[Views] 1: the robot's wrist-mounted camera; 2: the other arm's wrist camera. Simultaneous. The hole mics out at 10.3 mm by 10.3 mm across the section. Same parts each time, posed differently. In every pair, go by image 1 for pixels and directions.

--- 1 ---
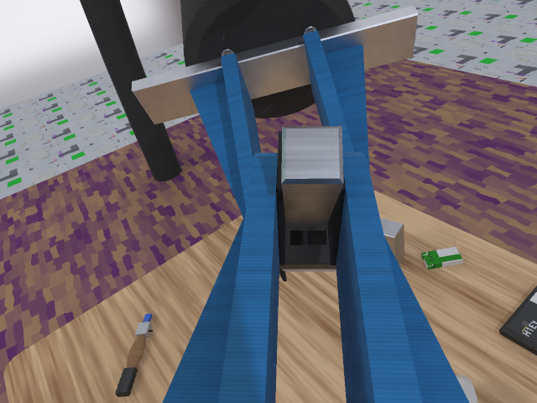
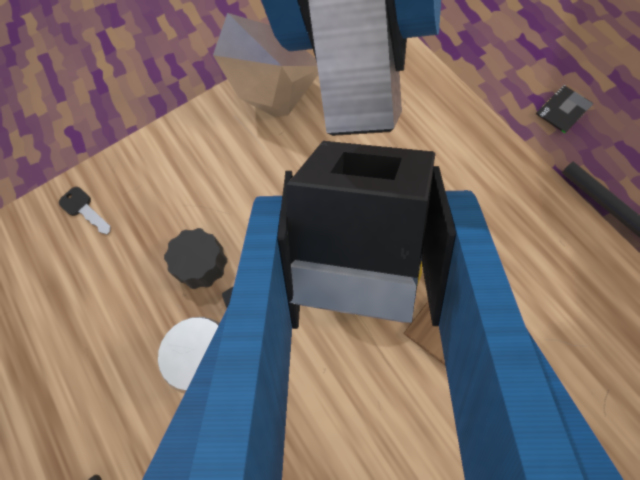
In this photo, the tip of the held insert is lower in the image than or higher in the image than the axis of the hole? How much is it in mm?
higher, 2 mm

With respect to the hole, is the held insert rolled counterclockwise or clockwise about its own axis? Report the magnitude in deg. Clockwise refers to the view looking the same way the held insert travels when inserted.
counterclockwise, 0.2 degrees

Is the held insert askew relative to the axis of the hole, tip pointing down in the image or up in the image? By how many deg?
up, 0.7 degrees
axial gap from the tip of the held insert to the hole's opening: 7 mm

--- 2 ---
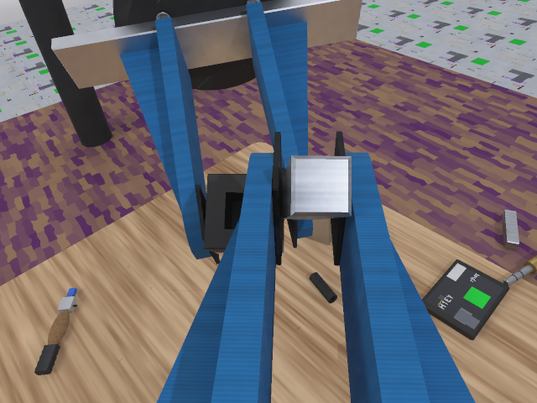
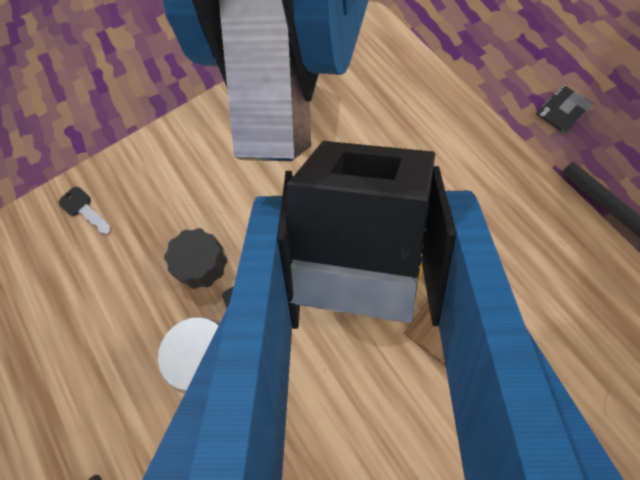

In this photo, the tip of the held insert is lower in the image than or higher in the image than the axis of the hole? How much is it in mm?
higher, 2 mm

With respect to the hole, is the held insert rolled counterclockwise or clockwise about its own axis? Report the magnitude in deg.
counterclockwise, 0.5 degrees

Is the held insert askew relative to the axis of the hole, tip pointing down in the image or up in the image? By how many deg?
up, 7.5 degrees
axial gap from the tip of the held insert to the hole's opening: 1 mm
